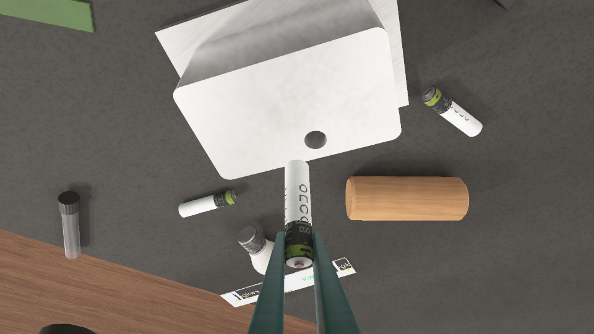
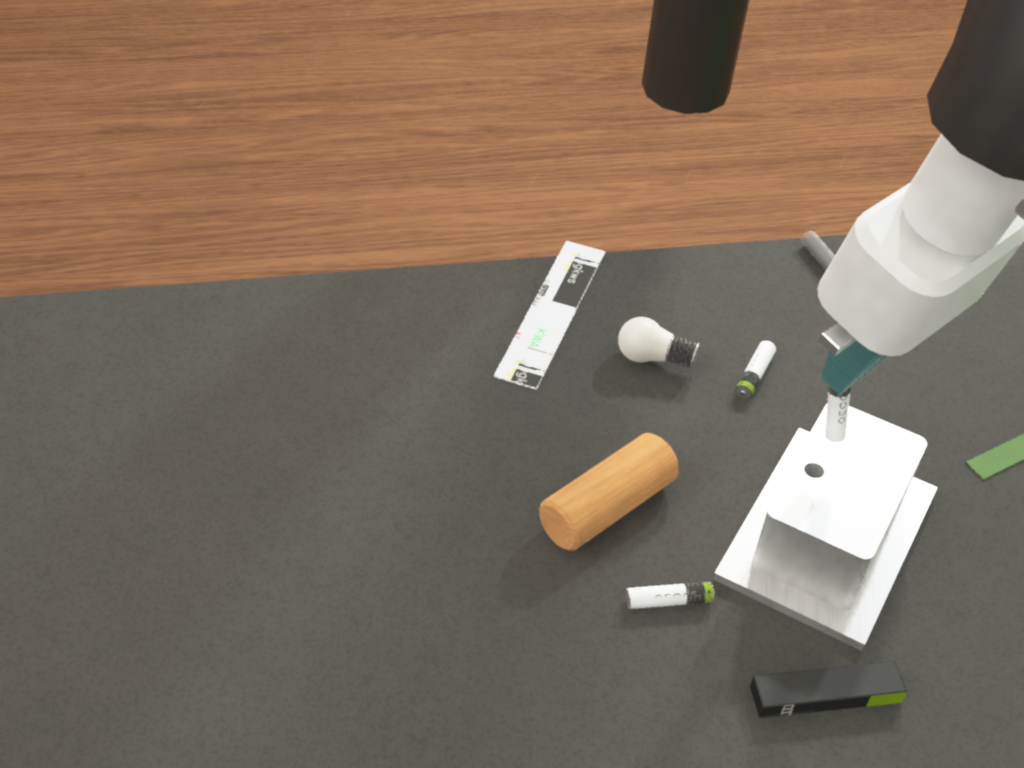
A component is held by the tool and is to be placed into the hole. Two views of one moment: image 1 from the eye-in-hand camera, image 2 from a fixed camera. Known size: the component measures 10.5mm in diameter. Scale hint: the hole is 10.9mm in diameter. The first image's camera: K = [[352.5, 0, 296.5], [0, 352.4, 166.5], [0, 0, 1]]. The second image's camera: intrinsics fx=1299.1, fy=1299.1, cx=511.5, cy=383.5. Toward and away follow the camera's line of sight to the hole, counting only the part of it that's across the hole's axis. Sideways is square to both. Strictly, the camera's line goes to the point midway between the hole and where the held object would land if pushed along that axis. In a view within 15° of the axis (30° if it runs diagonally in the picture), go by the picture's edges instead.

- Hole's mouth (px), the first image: (315, 140)
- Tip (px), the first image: (296, 166)
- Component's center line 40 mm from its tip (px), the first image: (298, 252)
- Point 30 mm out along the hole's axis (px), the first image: (319, 182)
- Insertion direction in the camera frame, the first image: [-0.02, -0.65, 0.76]
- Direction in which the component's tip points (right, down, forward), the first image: [-0.02, -0.78, 0.62]
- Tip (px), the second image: (835, 436)
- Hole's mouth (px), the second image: (814, 470)
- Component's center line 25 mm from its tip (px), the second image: (838, 398)
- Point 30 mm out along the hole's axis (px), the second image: (827, 431)
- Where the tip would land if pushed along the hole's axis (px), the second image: (826, 462)
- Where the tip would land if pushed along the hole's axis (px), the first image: (295, 139)

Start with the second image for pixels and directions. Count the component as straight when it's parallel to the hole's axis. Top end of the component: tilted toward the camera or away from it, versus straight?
Away

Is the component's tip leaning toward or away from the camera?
It's leaning toward the camera.

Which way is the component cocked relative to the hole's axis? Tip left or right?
Right

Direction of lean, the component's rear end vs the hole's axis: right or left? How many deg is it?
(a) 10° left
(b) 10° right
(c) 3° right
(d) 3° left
a

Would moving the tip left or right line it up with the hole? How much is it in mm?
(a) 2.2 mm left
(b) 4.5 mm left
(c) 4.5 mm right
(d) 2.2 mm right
b

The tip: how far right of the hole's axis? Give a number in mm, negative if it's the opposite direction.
4.5

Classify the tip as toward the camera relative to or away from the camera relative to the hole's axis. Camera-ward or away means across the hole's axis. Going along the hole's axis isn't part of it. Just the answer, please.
Away

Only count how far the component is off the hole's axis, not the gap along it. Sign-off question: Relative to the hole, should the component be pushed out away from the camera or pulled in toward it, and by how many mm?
In toward the camera, 8.3 mm

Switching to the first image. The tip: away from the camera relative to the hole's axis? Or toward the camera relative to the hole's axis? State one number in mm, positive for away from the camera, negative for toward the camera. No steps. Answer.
-1.3

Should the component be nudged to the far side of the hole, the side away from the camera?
Yes
